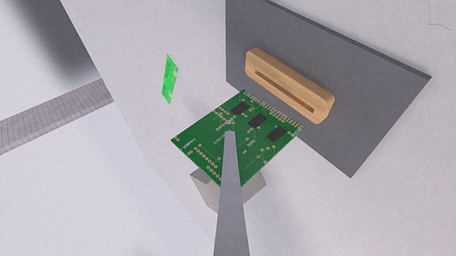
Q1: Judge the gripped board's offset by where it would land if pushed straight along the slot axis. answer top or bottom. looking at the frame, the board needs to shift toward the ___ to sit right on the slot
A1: top
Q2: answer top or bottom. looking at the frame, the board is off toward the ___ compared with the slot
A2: bottom
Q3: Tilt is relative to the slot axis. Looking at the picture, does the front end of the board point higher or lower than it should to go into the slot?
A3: higher
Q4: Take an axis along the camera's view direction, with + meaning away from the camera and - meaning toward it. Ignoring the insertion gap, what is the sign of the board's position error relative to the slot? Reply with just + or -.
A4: +
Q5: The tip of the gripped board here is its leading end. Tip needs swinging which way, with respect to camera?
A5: Toward the camera.
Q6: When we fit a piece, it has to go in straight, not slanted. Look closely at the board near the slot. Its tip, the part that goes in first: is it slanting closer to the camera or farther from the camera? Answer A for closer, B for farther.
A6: B
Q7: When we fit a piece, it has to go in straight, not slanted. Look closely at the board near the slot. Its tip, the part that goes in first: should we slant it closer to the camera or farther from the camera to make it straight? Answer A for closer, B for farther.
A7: A
